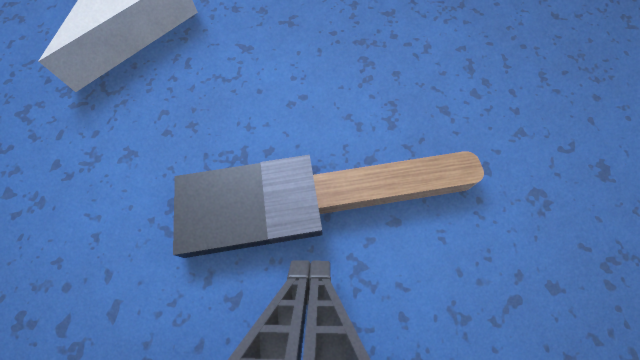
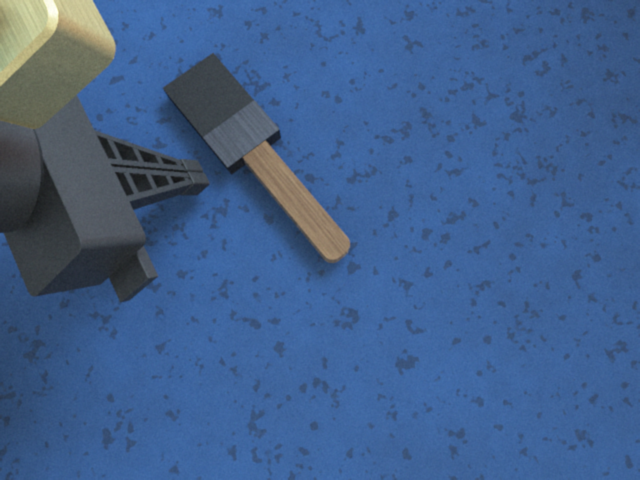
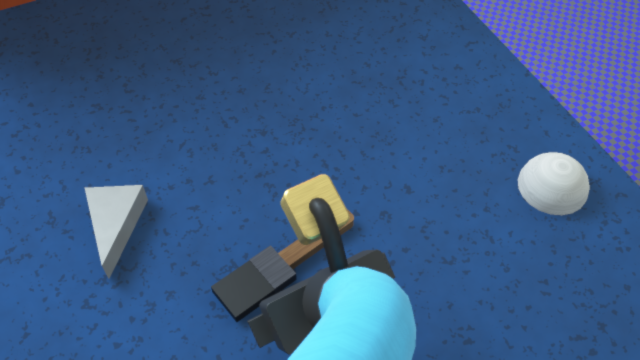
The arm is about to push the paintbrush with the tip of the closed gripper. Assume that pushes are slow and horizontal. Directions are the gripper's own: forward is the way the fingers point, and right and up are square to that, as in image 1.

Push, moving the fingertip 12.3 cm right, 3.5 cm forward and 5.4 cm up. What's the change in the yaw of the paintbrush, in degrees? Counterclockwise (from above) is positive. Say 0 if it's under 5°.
0

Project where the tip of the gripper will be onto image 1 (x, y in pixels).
(541, 151)

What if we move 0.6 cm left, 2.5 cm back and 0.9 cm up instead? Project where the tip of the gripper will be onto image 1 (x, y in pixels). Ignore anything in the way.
(290, 285)
